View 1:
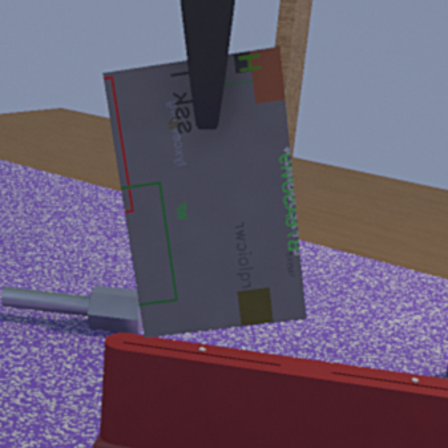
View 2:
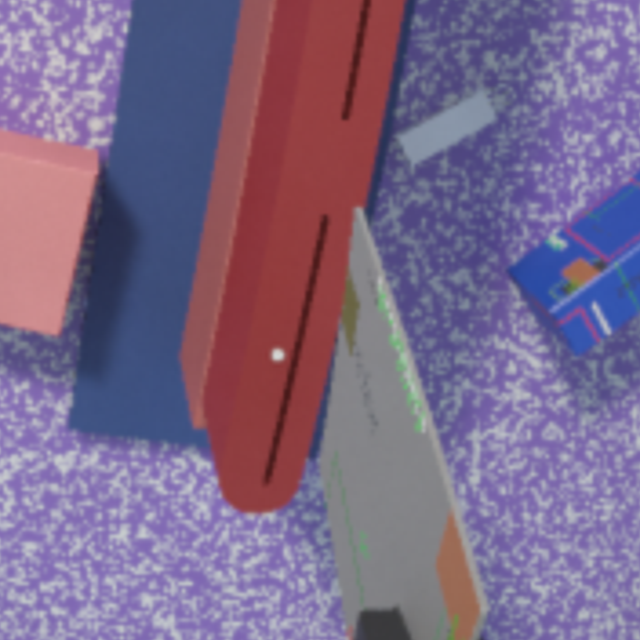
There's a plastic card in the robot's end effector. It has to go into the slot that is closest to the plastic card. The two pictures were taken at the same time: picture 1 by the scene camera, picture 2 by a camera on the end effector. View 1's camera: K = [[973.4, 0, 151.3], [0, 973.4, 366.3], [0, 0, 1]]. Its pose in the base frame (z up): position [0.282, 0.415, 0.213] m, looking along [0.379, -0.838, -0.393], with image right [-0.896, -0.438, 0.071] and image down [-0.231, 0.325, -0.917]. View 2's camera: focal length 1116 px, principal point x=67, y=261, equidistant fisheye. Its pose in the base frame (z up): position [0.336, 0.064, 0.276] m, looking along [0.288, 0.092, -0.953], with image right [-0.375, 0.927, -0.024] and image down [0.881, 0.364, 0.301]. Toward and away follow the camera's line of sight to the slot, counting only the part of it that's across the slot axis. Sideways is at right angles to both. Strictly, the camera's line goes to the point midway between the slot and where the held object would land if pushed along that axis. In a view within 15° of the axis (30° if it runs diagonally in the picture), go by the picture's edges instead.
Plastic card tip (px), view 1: x=224, y=328

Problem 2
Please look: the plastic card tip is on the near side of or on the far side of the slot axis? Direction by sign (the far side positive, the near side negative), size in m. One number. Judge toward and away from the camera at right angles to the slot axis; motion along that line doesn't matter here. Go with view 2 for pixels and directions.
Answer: -0.0037
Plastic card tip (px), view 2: x=339, y=345
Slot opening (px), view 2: x=295, y=356
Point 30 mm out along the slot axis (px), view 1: x=208, y=269
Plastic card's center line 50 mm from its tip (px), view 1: x=205, y=178
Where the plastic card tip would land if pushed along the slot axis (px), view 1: x=221, y=361

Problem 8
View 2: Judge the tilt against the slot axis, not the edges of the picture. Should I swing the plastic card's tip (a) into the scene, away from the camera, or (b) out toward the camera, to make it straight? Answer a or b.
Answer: a

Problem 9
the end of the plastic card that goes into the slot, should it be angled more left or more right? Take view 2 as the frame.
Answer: left

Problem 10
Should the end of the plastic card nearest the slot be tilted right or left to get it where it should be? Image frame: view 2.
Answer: left
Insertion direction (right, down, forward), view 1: [-0.07, 0.92, 0.39]

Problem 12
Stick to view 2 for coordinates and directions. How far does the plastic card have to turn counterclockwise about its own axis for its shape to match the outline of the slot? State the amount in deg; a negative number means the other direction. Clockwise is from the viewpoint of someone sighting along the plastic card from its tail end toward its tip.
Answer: -8.0

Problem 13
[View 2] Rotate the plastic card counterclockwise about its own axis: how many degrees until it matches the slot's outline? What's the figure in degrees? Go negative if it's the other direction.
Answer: -8.0
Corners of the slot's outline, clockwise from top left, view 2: x=321, y=219, x=329, y=220, x=270, y=482, x=263, y=481
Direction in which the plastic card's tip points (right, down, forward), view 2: [0.07, -0.50, 0.86]
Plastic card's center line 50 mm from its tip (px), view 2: x=386, y=550
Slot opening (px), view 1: x=200, y=353
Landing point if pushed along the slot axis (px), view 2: x=326, y=321

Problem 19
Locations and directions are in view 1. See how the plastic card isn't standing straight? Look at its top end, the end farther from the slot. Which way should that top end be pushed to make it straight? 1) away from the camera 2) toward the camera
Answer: 2

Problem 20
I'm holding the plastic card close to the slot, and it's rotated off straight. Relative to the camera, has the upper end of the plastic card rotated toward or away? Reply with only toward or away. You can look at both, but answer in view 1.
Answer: away
